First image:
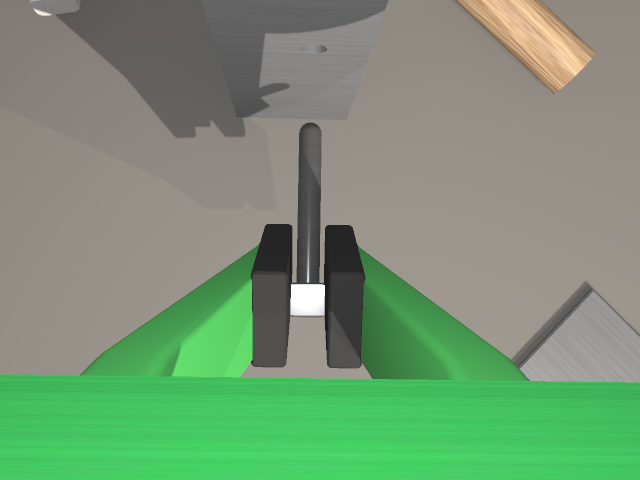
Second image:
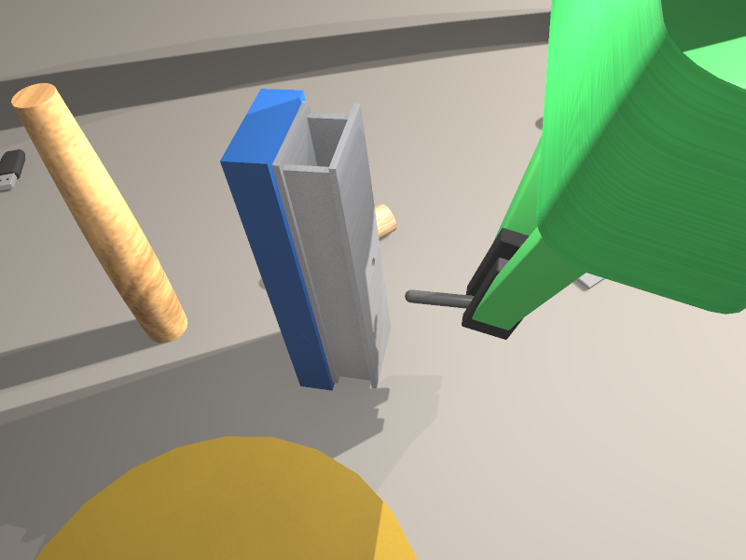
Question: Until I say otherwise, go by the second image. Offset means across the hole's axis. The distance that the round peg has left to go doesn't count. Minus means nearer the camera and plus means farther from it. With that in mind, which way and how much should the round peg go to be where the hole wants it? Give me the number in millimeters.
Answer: -14.8 mm
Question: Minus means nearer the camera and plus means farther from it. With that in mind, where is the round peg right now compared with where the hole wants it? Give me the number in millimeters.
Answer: +14.8 mm
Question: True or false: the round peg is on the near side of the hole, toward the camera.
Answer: False
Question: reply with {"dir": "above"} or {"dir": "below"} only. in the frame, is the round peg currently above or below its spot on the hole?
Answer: {"dir": "below"}
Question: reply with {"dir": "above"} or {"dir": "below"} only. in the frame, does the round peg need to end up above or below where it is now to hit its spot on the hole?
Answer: {"dir": "above"}
